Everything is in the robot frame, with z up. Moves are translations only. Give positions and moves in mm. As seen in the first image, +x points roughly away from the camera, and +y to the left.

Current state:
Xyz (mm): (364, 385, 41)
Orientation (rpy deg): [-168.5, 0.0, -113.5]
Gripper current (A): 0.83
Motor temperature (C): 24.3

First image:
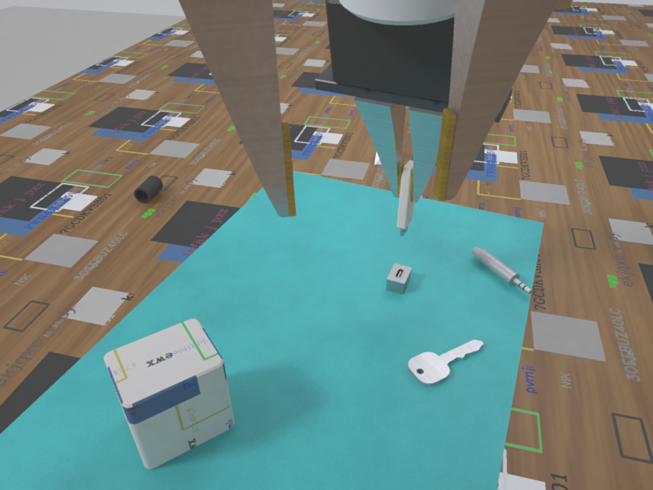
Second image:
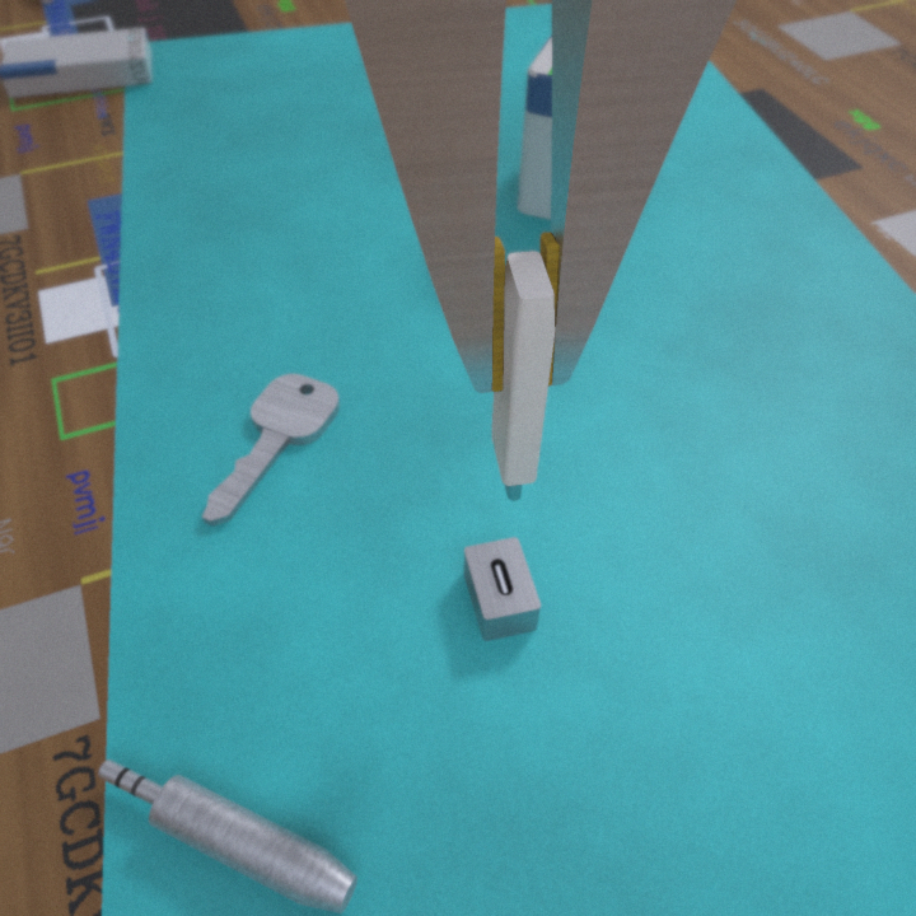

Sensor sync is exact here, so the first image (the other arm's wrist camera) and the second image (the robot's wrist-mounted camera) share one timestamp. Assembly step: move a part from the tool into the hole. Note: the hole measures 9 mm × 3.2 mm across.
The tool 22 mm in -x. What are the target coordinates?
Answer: (342, 385, 41)
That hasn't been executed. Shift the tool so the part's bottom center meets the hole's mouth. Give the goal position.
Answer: (364, 385, 9)
